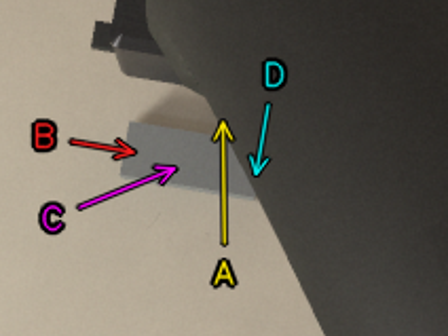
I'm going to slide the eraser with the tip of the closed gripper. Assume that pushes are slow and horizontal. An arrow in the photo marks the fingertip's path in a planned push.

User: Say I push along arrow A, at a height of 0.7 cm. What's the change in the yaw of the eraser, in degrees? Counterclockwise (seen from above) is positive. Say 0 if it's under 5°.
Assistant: 50
